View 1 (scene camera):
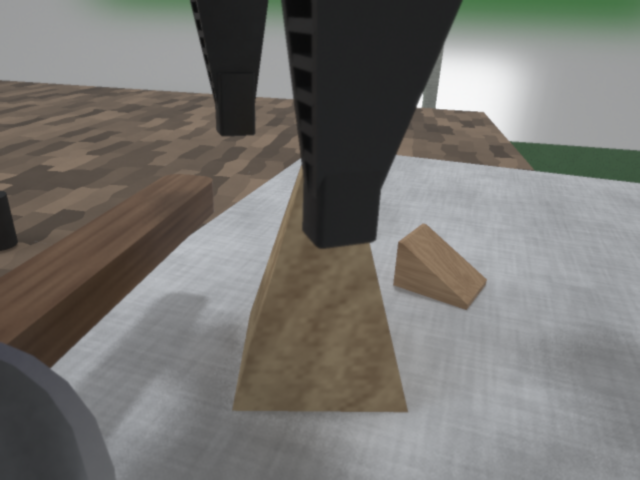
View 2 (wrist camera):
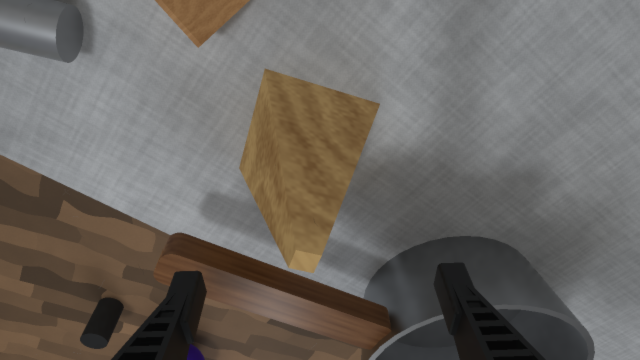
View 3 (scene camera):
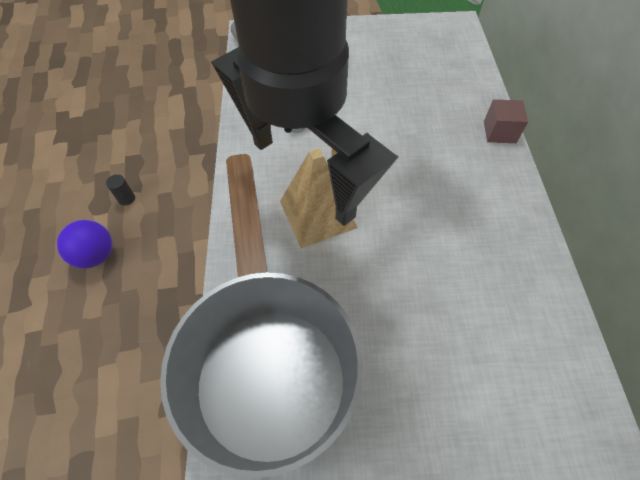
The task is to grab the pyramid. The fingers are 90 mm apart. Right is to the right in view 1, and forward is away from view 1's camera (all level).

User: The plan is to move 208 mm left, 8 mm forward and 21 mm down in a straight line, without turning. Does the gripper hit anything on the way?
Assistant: No
